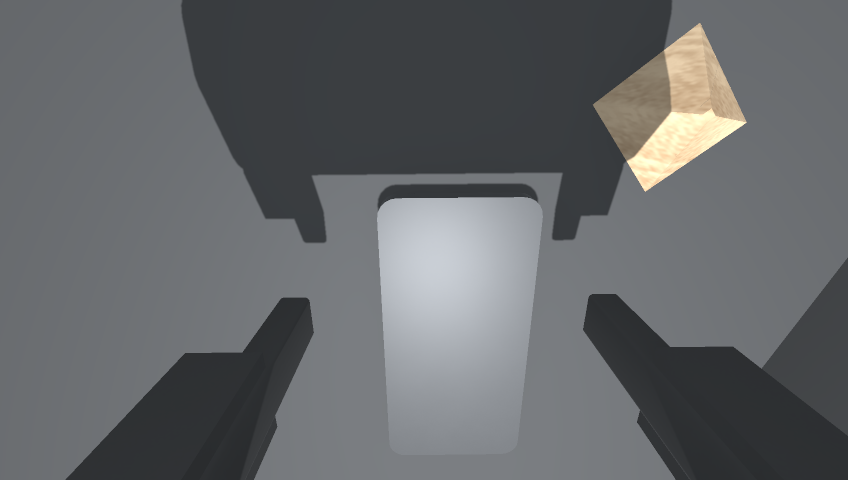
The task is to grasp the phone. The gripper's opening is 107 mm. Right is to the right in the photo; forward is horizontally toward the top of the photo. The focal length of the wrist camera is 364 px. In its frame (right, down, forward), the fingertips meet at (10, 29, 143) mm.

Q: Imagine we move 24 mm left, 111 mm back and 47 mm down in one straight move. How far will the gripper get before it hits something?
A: About 100 mm

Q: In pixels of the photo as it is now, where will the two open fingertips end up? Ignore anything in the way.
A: (314, 427) and (486, 425)

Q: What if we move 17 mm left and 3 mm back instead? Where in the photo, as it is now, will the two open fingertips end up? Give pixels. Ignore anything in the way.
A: (271, 322) and (541, 318)

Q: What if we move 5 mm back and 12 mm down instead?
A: (321, 310) and (570, 307)

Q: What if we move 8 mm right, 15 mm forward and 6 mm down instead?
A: (334, 273) and (604, 270)

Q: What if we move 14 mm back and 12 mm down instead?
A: (324, 327) and (567, 324)

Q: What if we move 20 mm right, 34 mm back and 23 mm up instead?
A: (359, 427) and (649, 424)

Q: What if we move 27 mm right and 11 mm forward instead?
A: (380, 290) and (658, 287)

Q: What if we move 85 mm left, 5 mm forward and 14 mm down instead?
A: (119, 288) and (372, 285)

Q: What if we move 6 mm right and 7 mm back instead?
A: (328, 329) and (595, 326)
